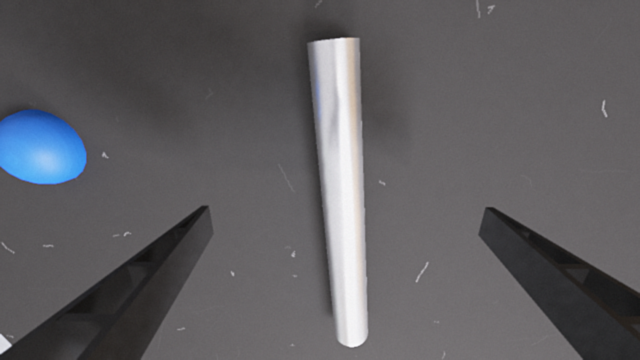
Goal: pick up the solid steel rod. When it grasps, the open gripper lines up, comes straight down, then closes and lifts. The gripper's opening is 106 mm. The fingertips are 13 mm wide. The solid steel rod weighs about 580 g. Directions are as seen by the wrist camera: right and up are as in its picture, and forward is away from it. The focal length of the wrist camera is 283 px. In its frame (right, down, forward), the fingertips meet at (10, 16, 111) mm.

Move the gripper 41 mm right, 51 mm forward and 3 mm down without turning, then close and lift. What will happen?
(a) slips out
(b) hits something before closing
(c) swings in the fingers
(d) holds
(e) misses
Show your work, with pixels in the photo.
Open fingertips: (316, 212) and (501, 213)
Their height above the table: 9 mm
Way in: clear.
The fingers overlap it by 14 mm from their tips.
Width at the pads: 22 mm
Once gripped, the pads press on it head-on.
Weight: about 580 g
Center of mass: (344, 218), 2 mm horizontally from the middle of where it's gripped
The pads can hold that.
Answer: d
